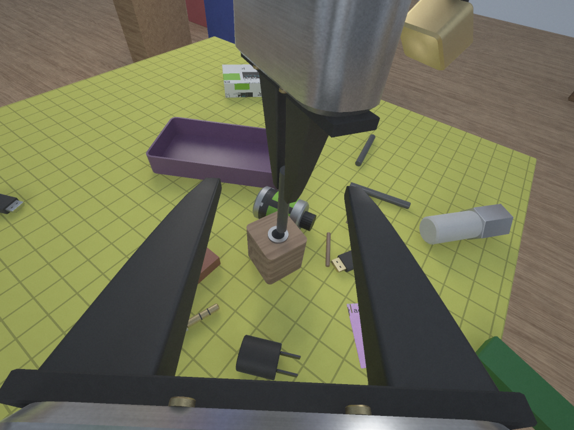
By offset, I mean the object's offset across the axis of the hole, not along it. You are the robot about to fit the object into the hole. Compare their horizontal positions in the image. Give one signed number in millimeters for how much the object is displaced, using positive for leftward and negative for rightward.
-2.6 mm

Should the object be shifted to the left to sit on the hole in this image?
Yes

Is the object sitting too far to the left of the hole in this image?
No

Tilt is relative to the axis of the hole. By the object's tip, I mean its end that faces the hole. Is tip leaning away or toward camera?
away

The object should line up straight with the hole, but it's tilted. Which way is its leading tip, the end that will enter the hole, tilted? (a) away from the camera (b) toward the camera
a
